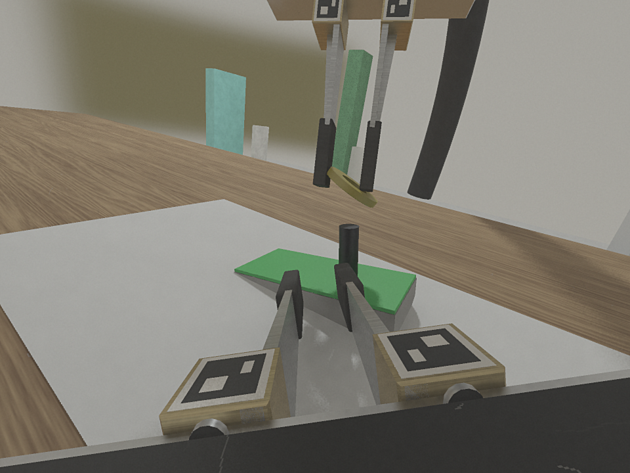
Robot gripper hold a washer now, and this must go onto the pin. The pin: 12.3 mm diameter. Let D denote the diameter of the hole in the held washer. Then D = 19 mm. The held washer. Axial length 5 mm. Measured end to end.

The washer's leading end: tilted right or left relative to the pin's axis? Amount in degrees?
left, 36 degrees
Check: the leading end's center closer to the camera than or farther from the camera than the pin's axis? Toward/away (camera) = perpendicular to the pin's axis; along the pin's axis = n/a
farther
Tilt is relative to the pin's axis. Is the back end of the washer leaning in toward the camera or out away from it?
toward
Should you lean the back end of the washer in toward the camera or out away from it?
away
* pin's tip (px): (348,226)
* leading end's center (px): (350,190)
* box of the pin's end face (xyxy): [338, 223, 359, 228]
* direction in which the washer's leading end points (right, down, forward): [-0.57, 0.75, 0.34]
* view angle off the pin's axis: 75 degrees
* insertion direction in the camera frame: [0.02, 0.96, 0.29]
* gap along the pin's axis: 20.4 mm
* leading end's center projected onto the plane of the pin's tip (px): (349,221)
